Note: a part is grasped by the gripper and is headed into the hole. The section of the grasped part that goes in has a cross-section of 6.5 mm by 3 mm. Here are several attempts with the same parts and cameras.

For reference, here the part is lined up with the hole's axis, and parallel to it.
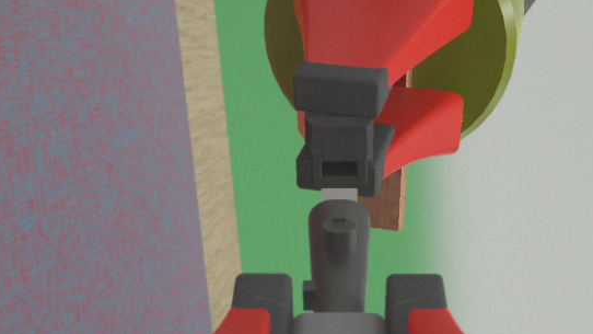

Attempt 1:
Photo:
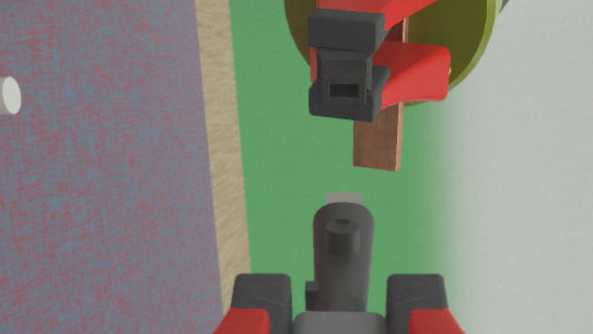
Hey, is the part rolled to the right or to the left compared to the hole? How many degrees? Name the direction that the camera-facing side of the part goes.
0°

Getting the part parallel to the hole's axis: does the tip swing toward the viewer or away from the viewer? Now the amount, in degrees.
0°

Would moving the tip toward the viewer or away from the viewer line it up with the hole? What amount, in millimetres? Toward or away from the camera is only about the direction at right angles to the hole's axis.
2 mm away

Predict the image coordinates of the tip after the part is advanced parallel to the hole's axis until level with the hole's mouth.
[348, 83]

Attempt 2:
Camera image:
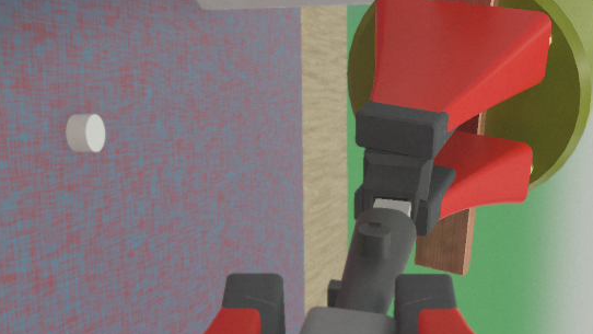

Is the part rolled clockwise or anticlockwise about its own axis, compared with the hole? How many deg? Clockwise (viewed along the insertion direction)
0°

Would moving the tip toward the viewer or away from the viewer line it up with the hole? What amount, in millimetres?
6 mm away

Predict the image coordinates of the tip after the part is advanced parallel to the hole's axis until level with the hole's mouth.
[399, 179]

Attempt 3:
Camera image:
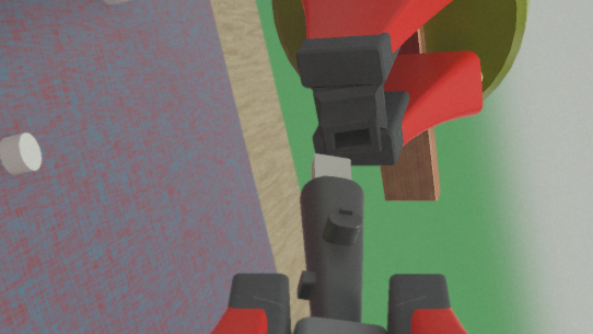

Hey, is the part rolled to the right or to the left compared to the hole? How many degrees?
22° right

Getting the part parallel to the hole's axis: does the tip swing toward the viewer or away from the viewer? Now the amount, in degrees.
11° away

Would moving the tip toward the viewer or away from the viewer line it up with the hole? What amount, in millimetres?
2 mm away

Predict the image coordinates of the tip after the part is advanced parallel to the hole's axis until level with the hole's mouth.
[331, 128]

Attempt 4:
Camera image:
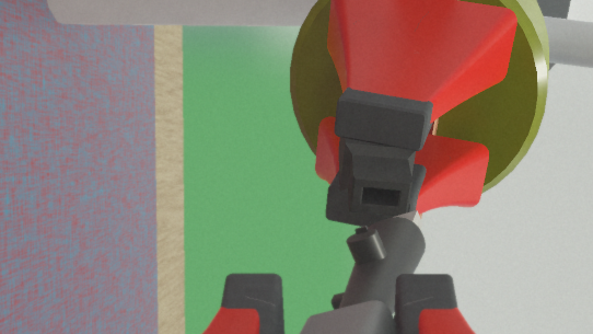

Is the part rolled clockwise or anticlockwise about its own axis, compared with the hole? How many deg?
29° anticlockwise

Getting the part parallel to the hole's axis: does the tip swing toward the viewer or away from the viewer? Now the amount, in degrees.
4° toward

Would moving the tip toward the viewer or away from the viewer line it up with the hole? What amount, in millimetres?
5 mm toward

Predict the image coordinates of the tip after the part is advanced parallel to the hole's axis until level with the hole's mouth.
[403, 217]
